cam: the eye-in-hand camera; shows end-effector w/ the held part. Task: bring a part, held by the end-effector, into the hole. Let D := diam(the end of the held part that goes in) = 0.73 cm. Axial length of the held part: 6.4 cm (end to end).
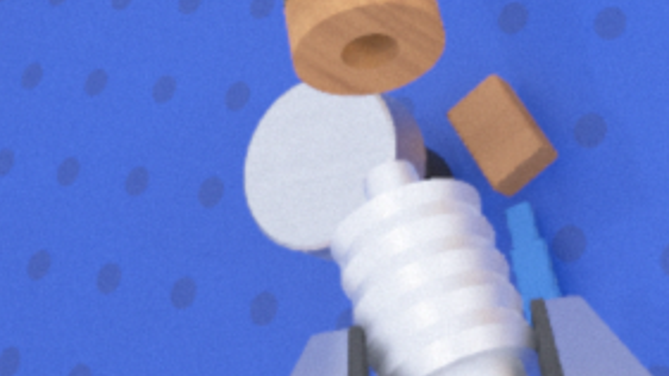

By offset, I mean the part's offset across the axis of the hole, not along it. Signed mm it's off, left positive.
1.0 mm
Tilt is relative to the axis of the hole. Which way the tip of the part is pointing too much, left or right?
It points too much to the left.
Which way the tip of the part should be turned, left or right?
It should be turned to the right.
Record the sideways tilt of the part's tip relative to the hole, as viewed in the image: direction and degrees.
Left, 7.6°
